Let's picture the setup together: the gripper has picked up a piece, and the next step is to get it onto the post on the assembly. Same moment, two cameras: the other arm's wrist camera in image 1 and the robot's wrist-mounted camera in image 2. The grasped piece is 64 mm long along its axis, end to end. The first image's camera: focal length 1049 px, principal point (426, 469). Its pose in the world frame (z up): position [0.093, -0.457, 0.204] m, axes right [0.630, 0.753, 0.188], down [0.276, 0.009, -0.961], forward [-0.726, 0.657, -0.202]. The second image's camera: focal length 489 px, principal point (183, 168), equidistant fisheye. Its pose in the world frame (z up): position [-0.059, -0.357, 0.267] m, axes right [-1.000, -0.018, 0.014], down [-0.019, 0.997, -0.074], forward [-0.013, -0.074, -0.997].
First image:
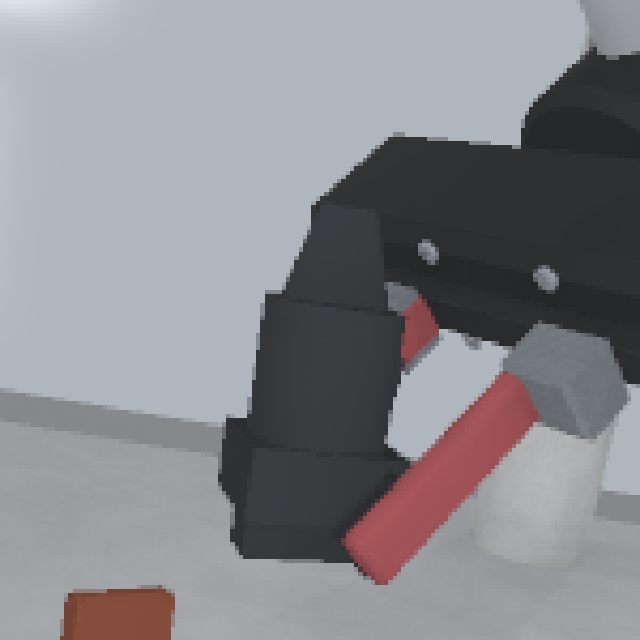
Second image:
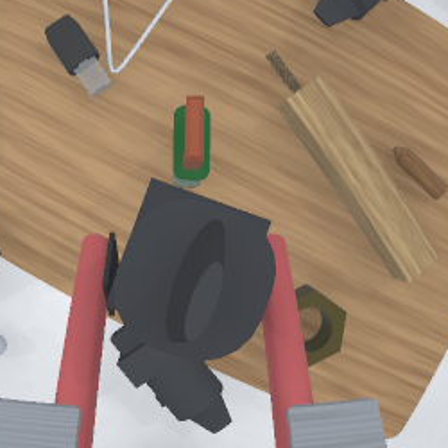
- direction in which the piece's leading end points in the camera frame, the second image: [-0.03, 0.09, 1.00]
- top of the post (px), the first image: (122, 591)
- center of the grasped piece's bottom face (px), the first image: (298, 551)
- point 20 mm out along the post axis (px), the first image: (138, 479)
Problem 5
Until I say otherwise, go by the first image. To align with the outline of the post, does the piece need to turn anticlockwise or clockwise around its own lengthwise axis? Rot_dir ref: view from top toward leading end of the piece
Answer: anticlockwise
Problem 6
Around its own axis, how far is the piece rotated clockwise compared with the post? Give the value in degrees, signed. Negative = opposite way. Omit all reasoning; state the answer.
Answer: 18.9
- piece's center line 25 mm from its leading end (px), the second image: (189, 266)
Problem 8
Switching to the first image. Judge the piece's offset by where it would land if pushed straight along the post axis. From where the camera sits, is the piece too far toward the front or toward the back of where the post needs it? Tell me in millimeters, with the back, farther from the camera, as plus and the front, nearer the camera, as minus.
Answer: +15.4 mm
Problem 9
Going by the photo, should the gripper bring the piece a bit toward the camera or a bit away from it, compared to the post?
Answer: A bit toward the camera, 15.4 mm.
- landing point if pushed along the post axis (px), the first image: (293, 584)
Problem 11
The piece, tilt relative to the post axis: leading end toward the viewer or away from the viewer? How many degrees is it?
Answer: 0.6° toward
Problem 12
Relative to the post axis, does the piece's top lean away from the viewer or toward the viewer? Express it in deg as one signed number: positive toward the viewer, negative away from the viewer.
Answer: -0.6
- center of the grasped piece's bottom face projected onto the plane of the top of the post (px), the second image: (184, 252)
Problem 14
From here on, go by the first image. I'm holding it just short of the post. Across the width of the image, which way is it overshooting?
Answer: To the right.
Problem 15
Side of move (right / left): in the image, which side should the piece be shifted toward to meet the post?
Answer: Left
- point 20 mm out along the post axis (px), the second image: (198, 113)
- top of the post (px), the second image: (195, 127)
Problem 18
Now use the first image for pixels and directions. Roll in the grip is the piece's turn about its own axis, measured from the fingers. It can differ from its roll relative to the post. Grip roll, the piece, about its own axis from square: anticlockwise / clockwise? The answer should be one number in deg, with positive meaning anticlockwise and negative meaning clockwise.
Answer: -19.9
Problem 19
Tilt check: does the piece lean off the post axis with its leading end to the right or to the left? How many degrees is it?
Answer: 1.2° right
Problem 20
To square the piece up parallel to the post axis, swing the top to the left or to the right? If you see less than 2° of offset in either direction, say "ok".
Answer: ok
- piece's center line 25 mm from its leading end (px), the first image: (318, 422)
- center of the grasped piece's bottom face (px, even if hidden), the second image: (184, 254)
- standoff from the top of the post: 0.65 cm
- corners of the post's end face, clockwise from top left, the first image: (68, 590), (163, 583), (174, 592), (78, 599)
